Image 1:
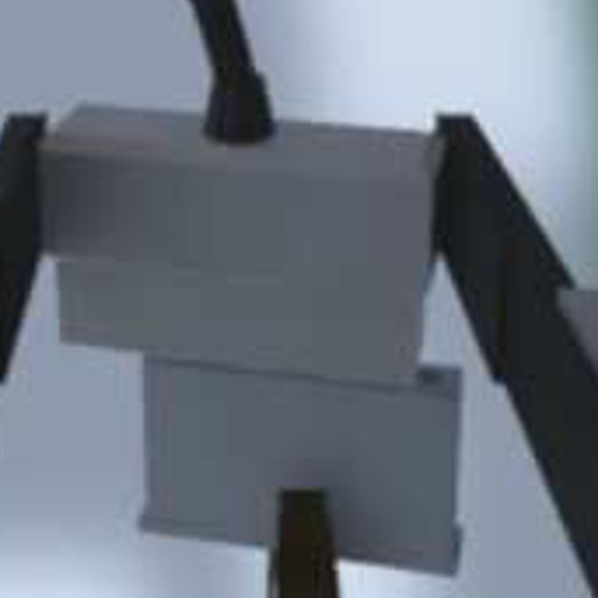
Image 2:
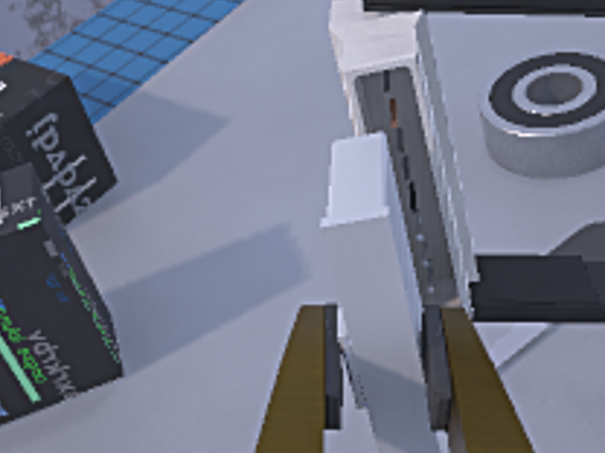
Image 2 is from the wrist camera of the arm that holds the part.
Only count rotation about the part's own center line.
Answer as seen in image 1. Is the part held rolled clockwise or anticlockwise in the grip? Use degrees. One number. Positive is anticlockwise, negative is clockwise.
-13.6
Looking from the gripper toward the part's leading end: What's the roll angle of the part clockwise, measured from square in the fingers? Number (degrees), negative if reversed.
-13.6
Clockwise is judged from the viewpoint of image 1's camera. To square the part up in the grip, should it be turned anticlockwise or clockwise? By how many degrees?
Anticlockwise, 13.6°
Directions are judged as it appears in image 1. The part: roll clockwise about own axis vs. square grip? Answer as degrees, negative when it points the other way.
13.6
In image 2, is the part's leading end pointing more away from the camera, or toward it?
Away
